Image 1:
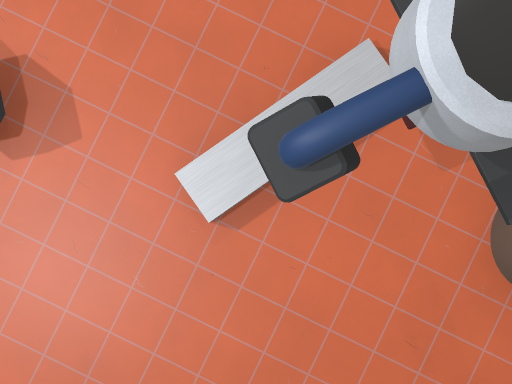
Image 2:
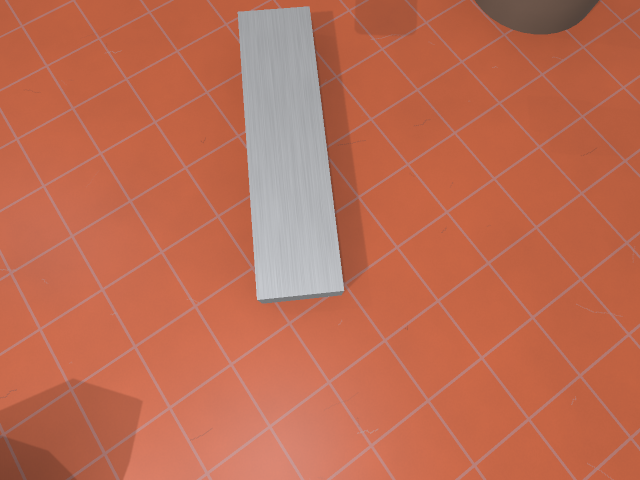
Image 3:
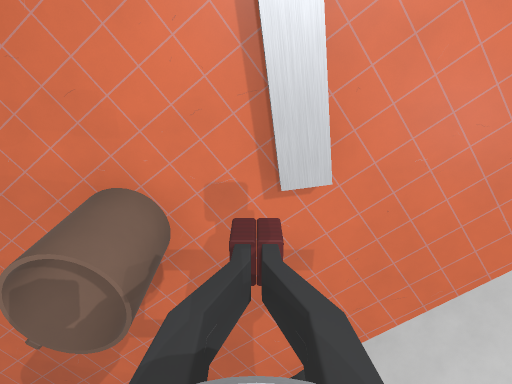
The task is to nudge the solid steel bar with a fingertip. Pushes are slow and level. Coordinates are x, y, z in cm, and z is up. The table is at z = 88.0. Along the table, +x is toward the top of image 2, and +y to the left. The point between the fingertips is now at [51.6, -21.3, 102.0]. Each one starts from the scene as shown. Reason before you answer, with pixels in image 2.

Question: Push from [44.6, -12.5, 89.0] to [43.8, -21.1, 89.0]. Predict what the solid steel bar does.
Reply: Center of mass: [287, 147]
Path: [186, 170] to [342, 185]
Looking along the push, its line passes 2.0 cm right of the center of mass.
Pushing on the right turns it counterclockwise.
Answer: It slides, and turns counterclockwise by about 35° (seen from above).

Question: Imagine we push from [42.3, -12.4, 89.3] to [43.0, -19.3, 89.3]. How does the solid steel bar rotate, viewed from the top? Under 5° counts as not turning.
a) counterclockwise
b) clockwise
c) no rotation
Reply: Center of mass: [287, 147]
Path: [179, 208] to [308, 196]
Looking along the push, its line passes 3.1 cm right of the center of mass.
Pushing on the right turns it counterclockwise.
Answer: a

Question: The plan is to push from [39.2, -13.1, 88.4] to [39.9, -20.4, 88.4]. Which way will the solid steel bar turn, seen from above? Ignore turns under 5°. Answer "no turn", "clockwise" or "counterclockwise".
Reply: Center of mass: [287, 147]
Path: [192, 269] to [328, 255]
Looking along the push, its line passes 6.3 cm right of the center of mass.
Pushing on the right turns it counterclockwise.
Answer: counterclockwise

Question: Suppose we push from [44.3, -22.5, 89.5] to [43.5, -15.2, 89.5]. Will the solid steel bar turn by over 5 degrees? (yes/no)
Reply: Center of mass: [287, 147]
Path: [367, 173] to [232, 186]
Looking along the push, its line passes 2.2 cm left of the center of mass.
Pushing on the left turns it clockwise.
Answer: yes

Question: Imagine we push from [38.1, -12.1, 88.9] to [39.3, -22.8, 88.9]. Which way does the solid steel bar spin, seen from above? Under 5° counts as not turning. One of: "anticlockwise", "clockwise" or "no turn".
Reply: Center of mass: [287, 147]
Path: [166, 288] to [374, 266]
Looking along the push, its line passes 7.2 cm right of the center of mass.
Pushing on the right turns it counterclockwise.
Answer: anticlockwise
